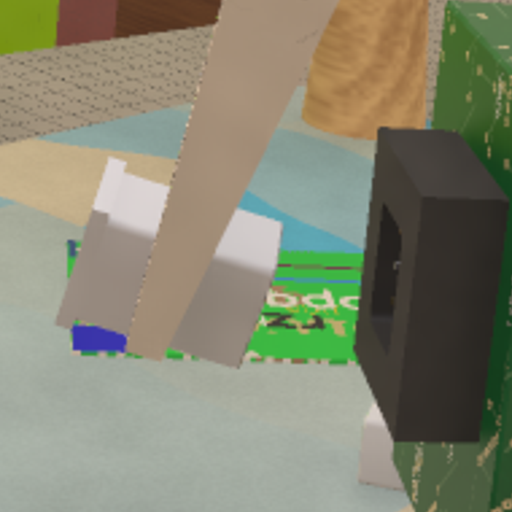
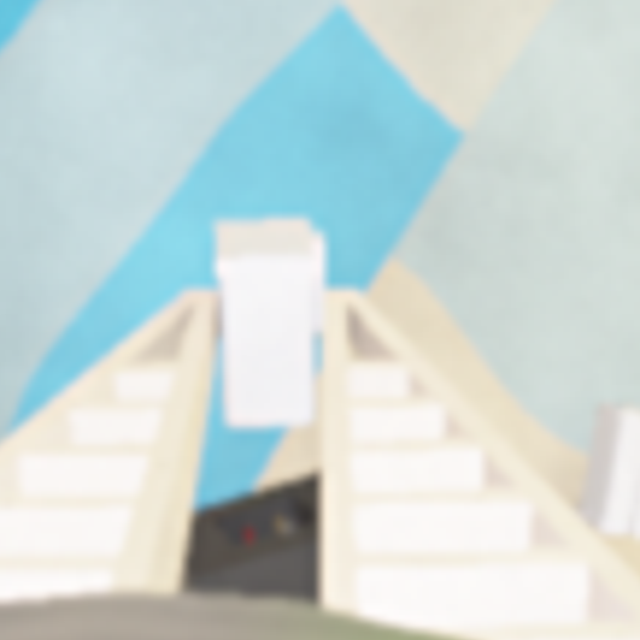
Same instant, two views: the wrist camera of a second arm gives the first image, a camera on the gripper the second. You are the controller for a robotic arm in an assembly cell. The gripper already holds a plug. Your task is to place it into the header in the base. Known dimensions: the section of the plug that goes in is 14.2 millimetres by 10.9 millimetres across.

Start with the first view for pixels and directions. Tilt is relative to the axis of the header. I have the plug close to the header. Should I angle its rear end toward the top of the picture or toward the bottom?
Bottom
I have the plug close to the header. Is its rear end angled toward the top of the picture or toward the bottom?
Top
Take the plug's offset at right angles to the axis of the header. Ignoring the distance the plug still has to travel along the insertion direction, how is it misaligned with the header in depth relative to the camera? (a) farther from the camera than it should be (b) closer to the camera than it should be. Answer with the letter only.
a
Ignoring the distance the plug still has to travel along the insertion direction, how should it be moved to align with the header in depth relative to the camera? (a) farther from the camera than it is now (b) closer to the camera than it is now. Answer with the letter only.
b
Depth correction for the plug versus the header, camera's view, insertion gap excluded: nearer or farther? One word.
nearer
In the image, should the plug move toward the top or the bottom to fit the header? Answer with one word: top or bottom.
top
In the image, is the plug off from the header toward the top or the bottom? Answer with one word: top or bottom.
bottom
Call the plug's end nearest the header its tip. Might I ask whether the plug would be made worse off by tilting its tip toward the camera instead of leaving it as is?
Yes
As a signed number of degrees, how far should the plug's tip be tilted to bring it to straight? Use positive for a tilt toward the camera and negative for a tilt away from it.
-4°
